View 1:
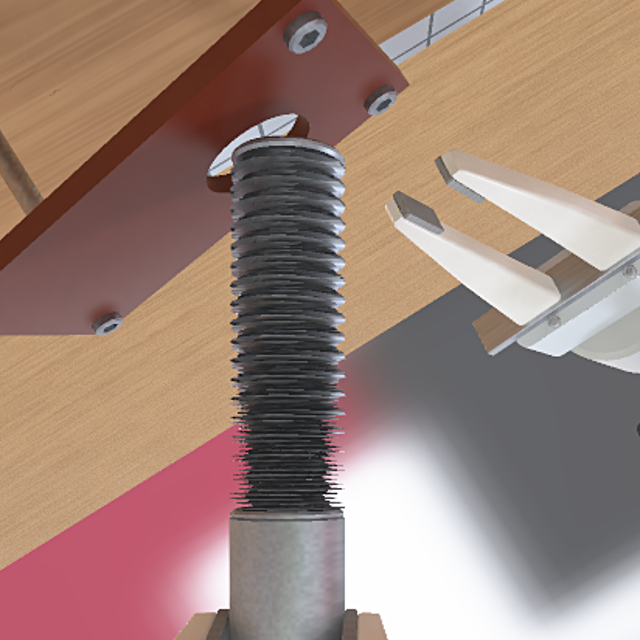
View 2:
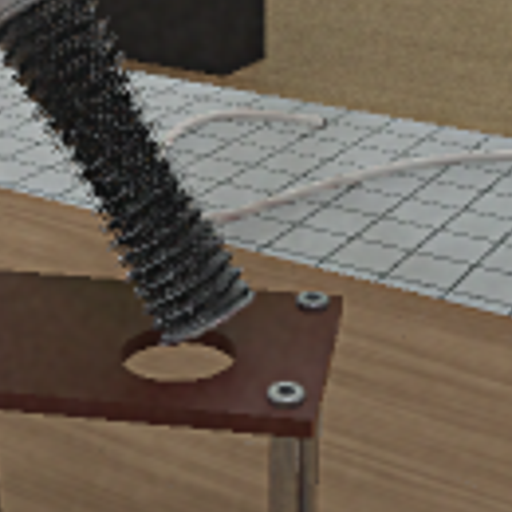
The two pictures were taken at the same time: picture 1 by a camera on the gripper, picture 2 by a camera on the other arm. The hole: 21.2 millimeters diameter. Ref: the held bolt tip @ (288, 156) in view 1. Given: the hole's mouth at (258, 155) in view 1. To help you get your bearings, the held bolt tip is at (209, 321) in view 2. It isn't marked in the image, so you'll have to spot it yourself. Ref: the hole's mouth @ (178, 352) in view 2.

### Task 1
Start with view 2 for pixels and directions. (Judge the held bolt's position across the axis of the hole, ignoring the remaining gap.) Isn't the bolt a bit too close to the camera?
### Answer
No

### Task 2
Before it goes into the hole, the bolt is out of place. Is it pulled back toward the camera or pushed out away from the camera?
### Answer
Pushed out

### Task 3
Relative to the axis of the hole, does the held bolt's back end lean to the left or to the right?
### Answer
left

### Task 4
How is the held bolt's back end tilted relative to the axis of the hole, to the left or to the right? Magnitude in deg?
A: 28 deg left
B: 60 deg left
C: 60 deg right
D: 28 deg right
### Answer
A

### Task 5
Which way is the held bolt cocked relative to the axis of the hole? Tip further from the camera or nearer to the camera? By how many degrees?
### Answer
nearer, 18 deg

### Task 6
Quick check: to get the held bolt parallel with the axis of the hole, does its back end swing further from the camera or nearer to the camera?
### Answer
nearer
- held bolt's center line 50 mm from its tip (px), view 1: (287, 448)
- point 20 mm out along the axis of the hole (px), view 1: (318, 249)
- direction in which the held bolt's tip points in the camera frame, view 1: [0.00, -1.00, 0.02]
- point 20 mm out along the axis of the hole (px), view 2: (175, 249)
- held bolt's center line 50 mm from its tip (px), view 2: (68, 67)
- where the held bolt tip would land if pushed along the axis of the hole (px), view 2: (210, 346)
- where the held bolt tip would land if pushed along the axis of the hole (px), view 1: (273, 132)

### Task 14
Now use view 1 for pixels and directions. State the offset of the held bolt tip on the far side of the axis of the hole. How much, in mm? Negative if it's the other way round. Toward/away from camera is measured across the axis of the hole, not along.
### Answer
-4.5
